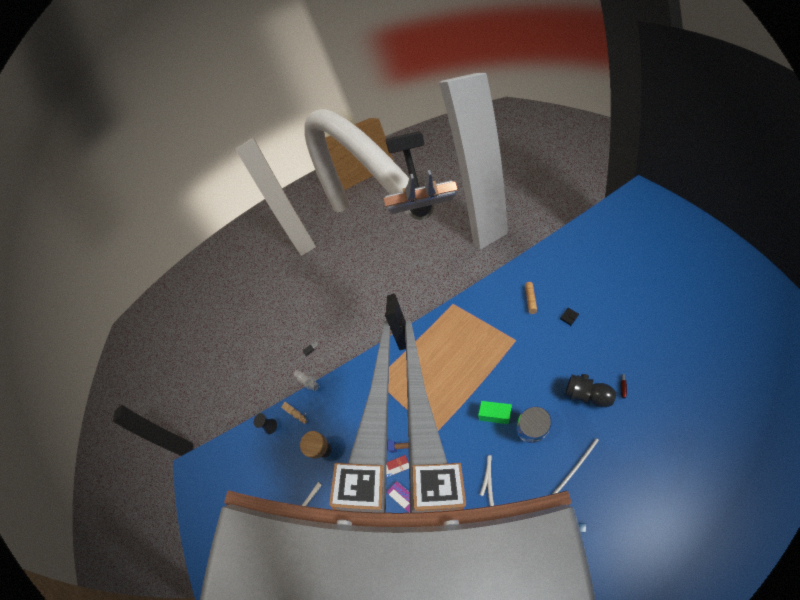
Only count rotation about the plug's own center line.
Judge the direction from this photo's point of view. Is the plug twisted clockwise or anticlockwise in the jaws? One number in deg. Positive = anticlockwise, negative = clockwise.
17
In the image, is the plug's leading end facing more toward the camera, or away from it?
away
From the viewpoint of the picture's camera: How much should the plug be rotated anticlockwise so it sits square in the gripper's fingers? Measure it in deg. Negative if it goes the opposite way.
-17
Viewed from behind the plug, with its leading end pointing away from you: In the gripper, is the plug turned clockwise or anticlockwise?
anticlockwise
